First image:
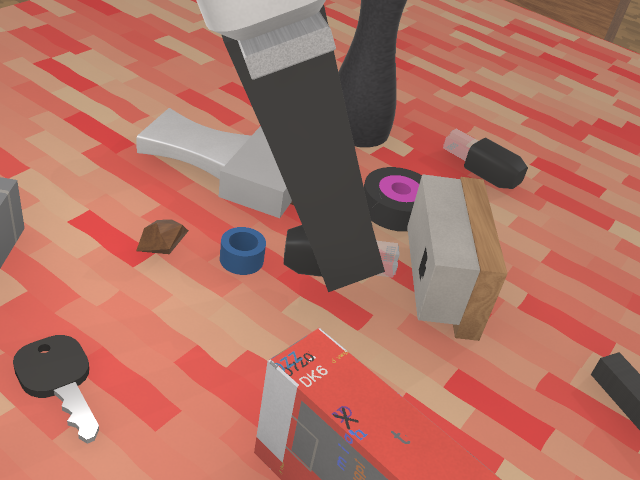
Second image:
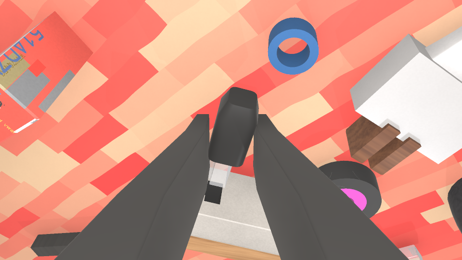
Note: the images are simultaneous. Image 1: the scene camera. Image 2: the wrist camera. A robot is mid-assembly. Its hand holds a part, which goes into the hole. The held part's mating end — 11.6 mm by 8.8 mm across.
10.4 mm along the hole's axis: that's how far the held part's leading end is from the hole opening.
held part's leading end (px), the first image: (395, 260)
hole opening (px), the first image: (422, 263)
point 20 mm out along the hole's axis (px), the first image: (370, 257)
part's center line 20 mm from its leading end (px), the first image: (343, 254)
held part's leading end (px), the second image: (218, 176)
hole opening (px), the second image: (213, 192)
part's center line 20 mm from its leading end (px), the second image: (229, 142)
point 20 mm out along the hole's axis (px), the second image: (223, 160)
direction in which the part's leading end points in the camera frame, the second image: [-0.23, 0.75, 0.63]
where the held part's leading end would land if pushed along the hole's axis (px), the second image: (213, 192)
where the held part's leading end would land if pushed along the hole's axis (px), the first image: (423, 263)
